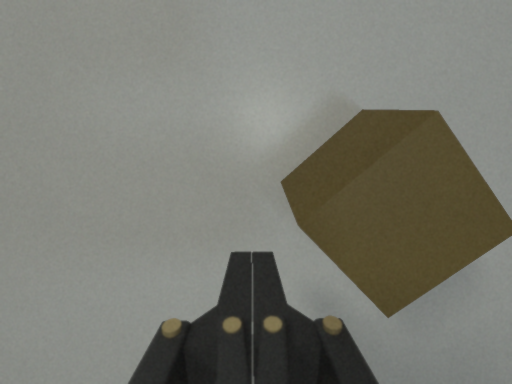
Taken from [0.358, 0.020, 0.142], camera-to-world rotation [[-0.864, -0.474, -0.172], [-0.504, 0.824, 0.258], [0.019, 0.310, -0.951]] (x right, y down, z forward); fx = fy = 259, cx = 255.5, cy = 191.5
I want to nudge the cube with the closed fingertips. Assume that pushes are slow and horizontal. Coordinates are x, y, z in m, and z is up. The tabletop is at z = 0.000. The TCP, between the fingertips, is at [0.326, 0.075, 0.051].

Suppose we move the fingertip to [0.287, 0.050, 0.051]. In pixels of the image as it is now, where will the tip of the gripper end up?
[362, 263]

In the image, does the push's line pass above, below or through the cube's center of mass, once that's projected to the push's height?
Below it

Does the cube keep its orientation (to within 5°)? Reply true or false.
false

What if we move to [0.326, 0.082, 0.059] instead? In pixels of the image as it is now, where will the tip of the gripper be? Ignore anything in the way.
[242, 295]

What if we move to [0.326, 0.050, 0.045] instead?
[281, 216]
